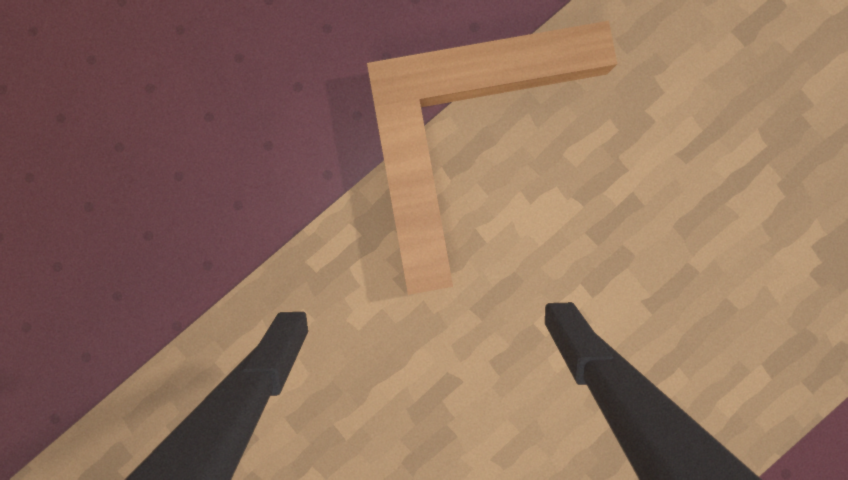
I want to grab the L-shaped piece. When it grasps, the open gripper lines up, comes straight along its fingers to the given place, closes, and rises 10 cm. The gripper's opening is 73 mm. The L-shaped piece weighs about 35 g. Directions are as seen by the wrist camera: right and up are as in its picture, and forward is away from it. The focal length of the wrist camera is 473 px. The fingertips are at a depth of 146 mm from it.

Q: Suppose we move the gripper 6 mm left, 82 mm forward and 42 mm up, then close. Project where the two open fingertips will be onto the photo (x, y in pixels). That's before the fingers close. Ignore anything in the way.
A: [336, 205] and [488, 200]

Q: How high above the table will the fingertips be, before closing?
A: 8 mm

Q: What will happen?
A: It's held firmly, and lifts cleanly.

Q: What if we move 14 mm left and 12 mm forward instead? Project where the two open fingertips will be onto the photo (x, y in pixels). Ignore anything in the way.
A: [275, 315] and [493, 308]

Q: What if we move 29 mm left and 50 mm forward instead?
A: [268, 301] and [444, 295]

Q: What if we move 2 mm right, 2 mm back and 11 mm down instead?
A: [312, 360] and [552, 351]
